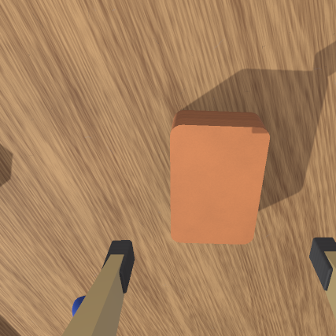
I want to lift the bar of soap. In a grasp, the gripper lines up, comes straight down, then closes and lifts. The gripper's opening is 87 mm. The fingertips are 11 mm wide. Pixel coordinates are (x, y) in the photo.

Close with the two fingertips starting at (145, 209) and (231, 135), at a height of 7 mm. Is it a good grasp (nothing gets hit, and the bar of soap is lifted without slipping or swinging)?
No.
